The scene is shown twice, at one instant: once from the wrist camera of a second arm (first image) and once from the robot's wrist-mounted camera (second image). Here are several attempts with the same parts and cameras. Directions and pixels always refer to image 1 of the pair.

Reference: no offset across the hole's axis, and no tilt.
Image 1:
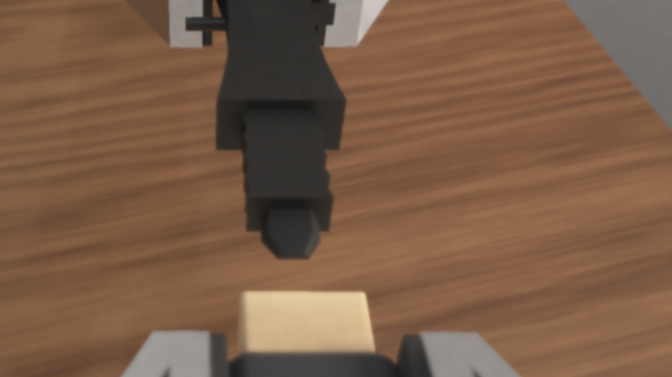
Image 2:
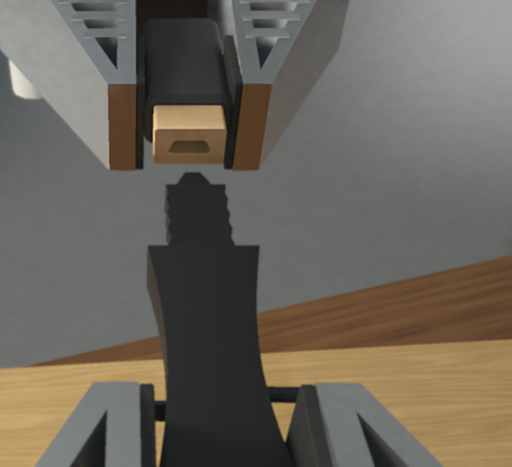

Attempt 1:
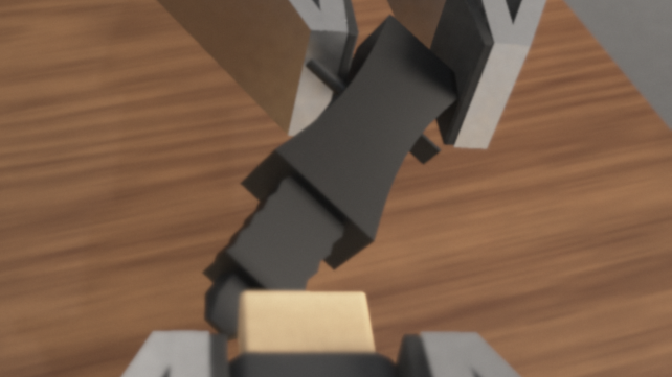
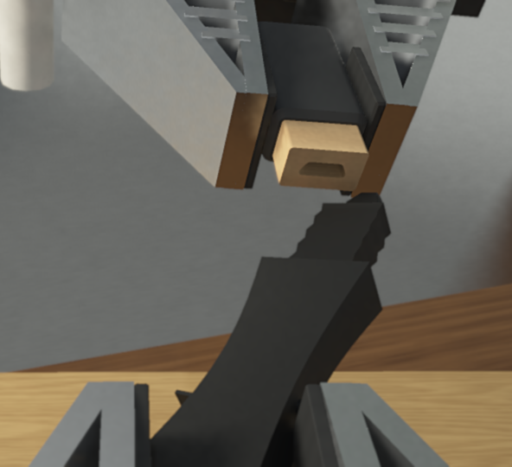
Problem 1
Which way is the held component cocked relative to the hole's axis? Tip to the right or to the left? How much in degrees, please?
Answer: 30.1° left
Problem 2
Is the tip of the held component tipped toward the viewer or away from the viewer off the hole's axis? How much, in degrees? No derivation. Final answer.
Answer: 7.9° toward
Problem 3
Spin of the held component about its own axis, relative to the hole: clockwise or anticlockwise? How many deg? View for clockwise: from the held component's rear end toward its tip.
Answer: 30.2° anticlockwise
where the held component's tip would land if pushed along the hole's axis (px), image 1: [217, 336]
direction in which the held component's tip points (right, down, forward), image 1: [-0.52, 0.52, -0.68]
